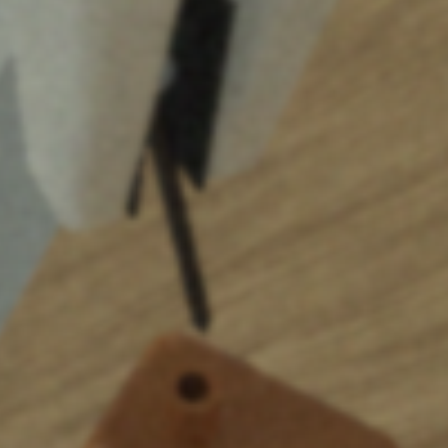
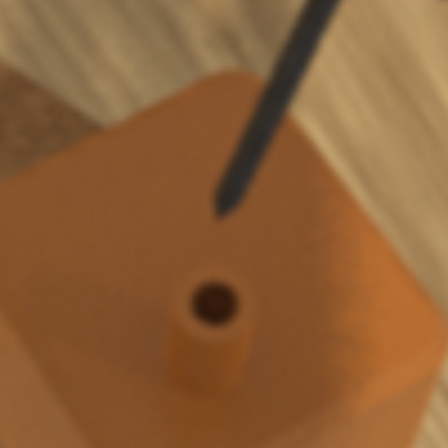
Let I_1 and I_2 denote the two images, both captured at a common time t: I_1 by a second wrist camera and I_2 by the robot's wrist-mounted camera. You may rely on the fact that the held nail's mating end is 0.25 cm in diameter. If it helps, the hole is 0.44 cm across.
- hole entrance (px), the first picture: x=192, y=387
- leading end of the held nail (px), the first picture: x=204, y=333
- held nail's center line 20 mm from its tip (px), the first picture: x=187, y=257
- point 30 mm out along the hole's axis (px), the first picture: x=201, y=268
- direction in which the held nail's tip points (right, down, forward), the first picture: [0.21, 0.50, 0.84]
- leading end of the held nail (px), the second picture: x=217, y=218
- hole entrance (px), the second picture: x=214, y=303
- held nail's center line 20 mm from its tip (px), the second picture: x=276, y=98
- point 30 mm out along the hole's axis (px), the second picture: x=244, y=129
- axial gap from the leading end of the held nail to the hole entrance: 14.6 mm
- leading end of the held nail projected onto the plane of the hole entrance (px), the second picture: x=204, y=297
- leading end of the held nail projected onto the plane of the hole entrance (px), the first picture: x=200, y=387
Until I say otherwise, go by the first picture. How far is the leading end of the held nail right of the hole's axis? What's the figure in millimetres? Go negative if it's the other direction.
1.0
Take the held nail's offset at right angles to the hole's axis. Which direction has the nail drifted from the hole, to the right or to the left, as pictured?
It has drifted to the right.
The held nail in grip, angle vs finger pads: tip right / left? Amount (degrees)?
12° right
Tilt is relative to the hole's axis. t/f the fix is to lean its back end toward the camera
false
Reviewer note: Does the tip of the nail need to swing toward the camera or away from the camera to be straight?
The tip needs to swing 4° toward the camera.
